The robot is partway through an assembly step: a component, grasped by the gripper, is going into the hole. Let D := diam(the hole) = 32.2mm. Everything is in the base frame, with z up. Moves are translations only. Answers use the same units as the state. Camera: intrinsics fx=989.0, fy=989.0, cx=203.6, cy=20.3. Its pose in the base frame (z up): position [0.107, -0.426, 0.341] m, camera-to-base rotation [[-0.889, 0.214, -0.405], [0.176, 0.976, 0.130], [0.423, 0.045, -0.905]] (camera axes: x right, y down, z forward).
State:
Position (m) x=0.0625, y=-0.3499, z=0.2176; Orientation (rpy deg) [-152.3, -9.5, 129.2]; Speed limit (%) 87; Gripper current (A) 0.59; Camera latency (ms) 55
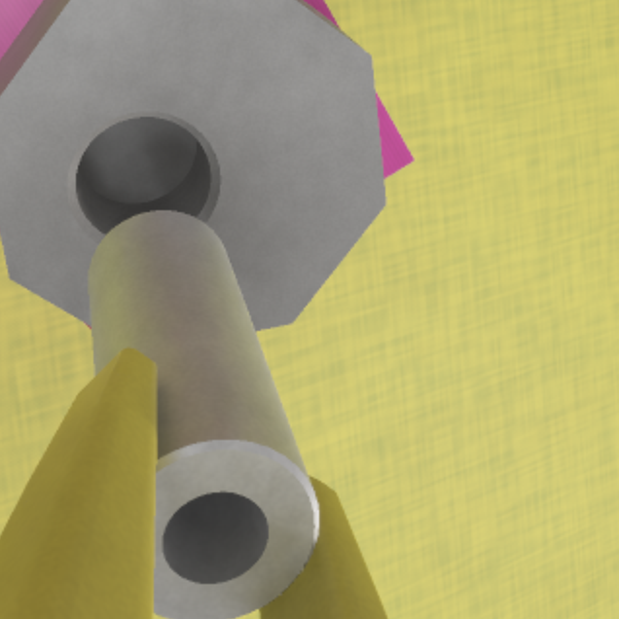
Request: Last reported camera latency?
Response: 55 ms
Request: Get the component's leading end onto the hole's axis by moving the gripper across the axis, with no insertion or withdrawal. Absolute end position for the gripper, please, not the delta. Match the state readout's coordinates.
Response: x=0.0613, y=-0.3493, z=0.2179
